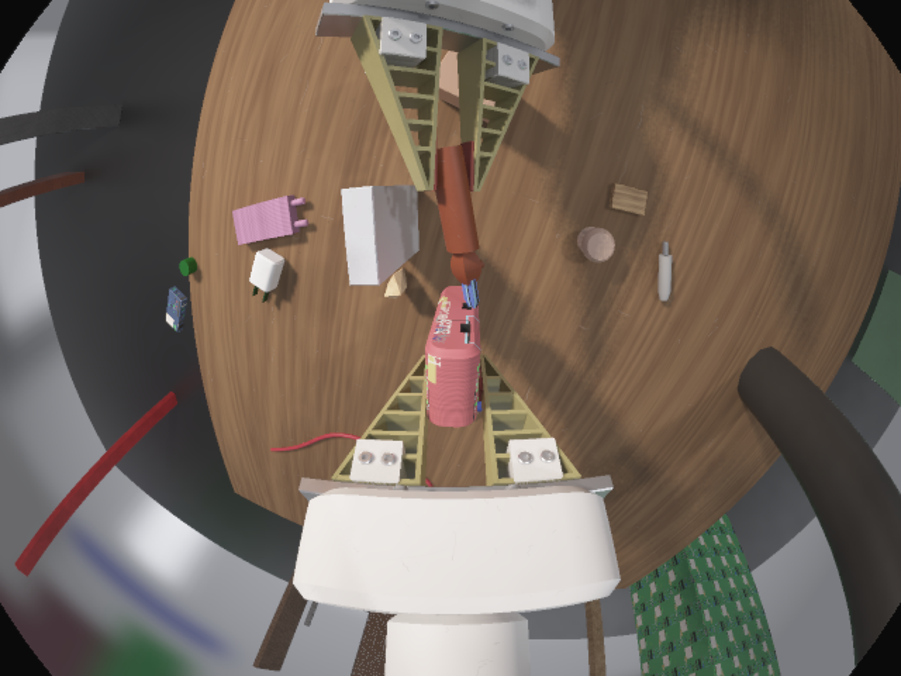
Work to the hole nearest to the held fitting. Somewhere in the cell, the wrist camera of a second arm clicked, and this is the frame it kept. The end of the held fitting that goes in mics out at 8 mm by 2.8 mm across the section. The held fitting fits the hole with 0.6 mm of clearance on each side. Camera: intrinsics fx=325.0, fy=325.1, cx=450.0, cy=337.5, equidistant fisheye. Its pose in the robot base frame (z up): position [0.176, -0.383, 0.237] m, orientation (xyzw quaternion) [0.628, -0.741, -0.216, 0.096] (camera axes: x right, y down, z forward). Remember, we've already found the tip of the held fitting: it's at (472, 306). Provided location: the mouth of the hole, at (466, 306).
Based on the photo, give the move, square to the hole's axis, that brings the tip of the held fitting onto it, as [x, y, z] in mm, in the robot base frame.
[0.5, 2.9, -1.6]

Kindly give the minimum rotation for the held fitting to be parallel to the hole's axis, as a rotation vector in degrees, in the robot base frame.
[1, 6, -10]

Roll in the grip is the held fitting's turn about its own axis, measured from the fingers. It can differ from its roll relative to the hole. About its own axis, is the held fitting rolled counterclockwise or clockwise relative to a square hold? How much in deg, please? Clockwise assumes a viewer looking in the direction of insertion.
Unclear from this view: probably between 22 degrees clockwise and 17 degrees counterclockwise. A closer look or another angle would help.

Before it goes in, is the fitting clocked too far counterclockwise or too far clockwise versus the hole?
counterclockwise

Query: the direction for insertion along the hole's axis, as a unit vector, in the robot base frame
[-0.98, 0.20, 0.04]

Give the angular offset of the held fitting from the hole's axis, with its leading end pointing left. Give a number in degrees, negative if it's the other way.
-10

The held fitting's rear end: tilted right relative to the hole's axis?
No

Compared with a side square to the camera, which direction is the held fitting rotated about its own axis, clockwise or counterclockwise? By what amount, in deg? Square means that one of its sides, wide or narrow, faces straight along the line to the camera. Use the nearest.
Unclear from this view: somewhere between 4 degrees counterclockwise and 43 degrees counterclockwise. I'd look again from closer, or from another side.

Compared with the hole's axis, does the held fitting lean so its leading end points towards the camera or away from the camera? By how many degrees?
Away, 5 degrees

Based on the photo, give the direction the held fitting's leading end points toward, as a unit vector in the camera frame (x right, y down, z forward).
[0.18, 0.86, 0.48]

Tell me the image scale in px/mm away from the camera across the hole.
0.7

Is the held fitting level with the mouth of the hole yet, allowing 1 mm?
Yes

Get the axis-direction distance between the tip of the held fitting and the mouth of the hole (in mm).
0 mm

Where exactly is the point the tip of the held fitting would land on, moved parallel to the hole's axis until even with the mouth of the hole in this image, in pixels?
(472, 307)

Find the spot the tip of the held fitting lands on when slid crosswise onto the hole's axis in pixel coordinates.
(466, 305)
